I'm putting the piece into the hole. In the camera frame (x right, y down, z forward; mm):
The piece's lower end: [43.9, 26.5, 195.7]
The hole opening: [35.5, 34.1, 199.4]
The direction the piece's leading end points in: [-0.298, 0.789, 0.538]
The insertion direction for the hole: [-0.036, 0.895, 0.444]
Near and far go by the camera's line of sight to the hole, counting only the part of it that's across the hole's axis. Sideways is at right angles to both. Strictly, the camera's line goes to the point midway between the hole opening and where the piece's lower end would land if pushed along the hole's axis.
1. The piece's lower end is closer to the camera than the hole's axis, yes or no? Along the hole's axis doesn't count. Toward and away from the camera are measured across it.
No

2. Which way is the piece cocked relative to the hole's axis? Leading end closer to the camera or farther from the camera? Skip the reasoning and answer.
Farther

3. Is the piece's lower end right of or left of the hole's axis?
Right

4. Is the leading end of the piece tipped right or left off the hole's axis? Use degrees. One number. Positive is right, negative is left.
-17
